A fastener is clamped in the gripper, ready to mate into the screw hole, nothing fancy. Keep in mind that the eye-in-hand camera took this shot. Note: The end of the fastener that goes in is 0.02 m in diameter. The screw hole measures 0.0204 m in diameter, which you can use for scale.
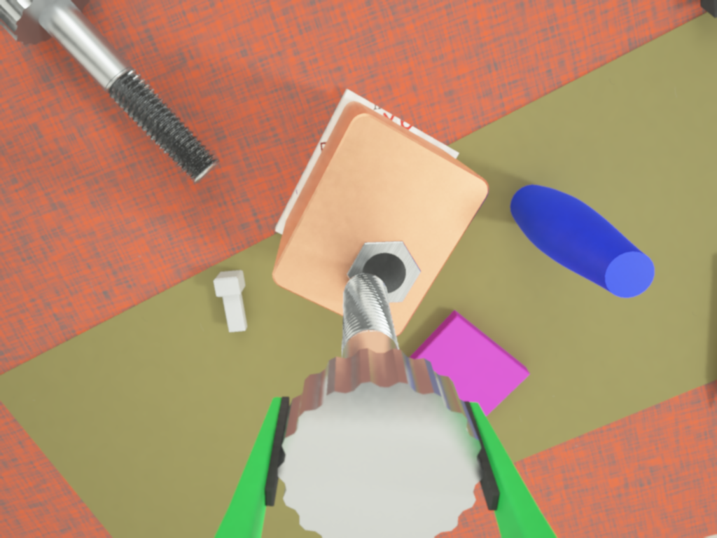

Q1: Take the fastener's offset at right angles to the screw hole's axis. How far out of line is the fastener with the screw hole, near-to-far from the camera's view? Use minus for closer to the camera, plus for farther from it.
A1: +4.5 mm

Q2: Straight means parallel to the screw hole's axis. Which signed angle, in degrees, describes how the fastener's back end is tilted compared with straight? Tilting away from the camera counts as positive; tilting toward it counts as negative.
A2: -4°

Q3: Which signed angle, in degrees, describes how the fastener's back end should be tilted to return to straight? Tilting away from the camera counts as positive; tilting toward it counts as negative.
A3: +4°

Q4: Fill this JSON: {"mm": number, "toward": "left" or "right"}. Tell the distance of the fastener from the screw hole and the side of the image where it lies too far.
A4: {"mm": 10.4, "toward": "left"}
